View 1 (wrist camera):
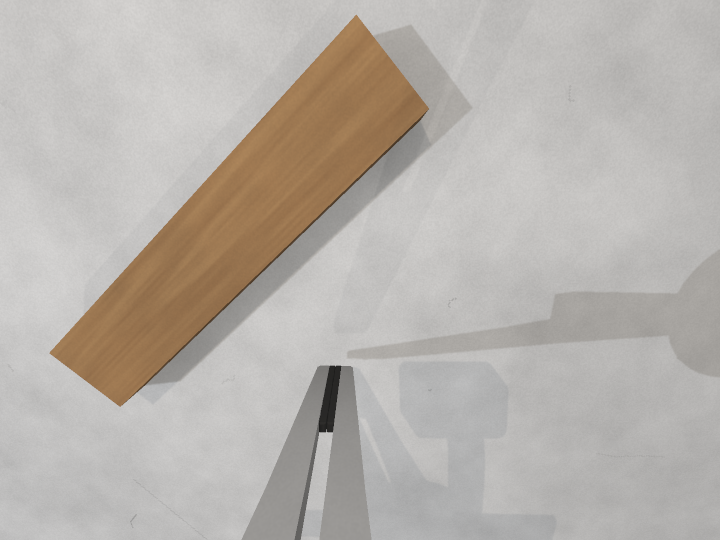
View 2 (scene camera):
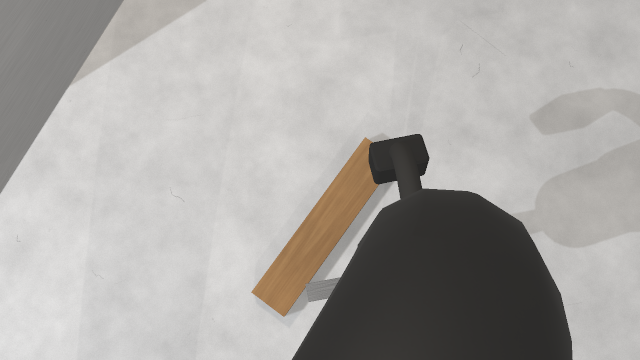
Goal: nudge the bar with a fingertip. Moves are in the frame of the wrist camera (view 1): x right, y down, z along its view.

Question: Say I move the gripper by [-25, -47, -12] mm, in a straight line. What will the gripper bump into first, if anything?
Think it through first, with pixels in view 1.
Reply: Path of the gripper's tip: [335, 369] to [268, 262]
Height above the table: 9 mm to 9 mm
After 47 mm, a finger hits the bar at [253, 277].
Answer: The bar

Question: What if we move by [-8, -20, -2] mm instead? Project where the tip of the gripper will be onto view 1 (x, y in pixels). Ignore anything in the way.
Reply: [316, 323]

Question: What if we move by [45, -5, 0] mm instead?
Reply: [439, 358]

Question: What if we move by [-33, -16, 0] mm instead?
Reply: [261, 333]
